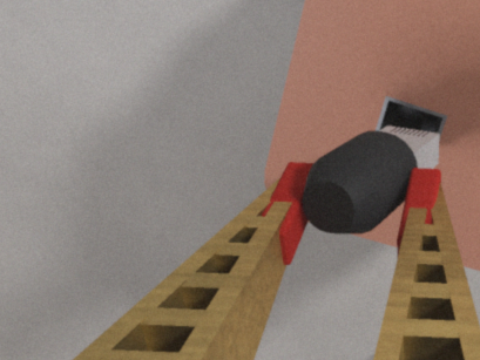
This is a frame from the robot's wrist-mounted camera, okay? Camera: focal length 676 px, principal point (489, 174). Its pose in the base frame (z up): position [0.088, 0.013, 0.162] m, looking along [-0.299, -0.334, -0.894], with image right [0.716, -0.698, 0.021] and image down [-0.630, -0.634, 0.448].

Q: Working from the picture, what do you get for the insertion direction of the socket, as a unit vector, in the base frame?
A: [0.00, 0.00, -1.00]

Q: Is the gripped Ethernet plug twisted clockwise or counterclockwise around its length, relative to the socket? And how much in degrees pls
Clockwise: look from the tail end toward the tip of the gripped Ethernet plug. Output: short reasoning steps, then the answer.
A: Across its tip, its midline runs from (413, 163) to (413, 124)
Matched to the socket, that would run from (407, 162) to (419, 125)
So it's rolled about 17° counterclockwise
=> 17° counterclockwise

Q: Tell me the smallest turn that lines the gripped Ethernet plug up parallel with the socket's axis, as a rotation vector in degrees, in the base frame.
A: [17, 8, 0]

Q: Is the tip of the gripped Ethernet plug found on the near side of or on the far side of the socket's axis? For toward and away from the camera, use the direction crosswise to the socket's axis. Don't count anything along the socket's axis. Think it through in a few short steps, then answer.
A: Tip at (413, 144), socket at (411, 123)
Gap along the axis ≈ 8.6 mm
Pushed straight in, it lands at (416, 128)
Its miss has a component of 3.4 px to the far side
Scale that way ≈ 4.17 px/mm
Offset = 3.4 / 4.17 = 0.8 mm
=> Far side

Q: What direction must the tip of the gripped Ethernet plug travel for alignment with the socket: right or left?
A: Left

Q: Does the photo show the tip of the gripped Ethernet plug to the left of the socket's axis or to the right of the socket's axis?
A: Right

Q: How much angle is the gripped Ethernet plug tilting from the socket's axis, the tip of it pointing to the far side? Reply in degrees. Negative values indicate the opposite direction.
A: 2

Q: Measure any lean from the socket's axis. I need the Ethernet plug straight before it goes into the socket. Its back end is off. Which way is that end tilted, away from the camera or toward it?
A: Toward the camera.

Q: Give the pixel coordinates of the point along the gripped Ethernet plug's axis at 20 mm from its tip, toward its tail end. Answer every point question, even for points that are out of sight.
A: (371, 175)

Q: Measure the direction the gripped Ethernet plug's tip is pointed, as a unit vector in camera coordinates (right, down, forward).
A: [0.28, -0.33, 0.90]
